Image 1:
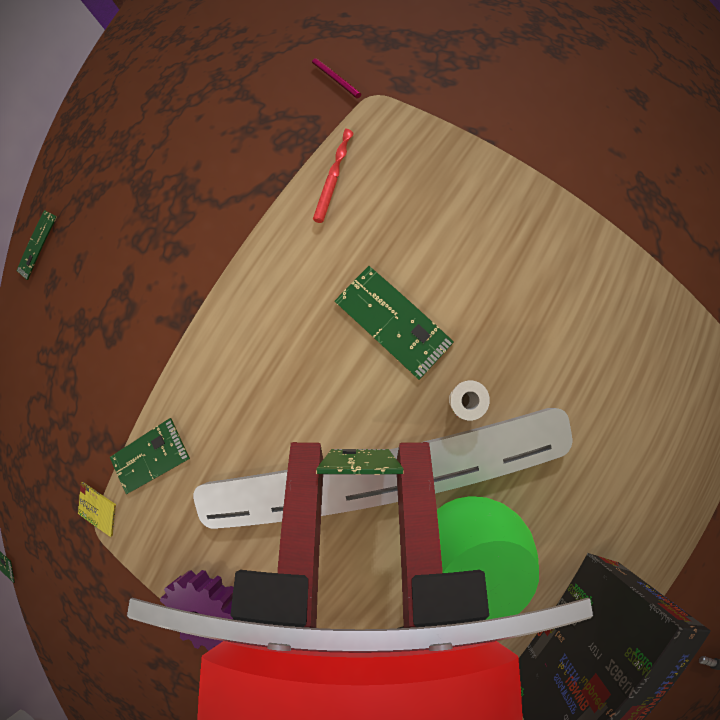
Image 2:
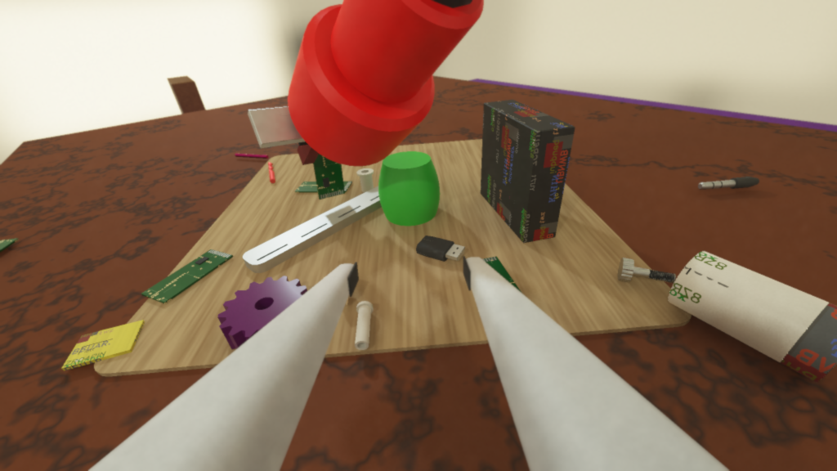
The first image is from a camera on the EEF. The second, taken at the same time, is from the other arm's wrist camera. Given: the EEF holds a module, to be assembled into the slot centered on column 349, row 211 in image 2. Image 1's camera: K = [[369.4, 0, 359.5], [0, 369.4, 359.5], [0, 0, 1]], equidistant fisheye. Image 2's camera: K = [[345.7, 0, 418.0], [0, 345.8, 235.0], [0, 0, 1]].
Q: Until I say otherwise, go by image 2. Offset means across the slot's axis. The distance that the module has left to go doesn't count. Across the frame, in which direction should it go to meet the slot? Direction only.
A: right
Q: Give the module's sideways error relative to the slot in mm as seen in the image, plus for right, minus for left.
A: -12.1 mm
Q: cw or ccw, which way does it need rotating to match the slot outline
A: ccw
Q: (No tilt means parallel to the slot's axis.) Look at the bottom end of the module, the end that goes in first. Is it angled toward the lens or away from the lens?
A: toward
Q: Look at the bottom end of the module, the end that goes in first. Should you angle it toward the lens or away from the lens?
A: away
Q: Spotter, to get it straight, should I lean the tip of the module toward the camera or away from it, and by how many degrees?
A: Away from the camera, 4.6°
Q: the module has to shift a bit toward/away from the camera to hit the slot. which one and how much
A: toward, 17.9 mm
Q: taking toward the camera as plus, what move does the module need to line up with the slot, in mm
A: +17.9 mm
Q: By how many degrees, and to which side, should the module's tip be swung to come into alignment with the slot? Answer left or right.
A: 3.8 degrees, right
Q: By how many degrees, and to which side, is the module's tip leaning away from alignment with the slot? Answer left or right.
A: 3.8 degrees, left
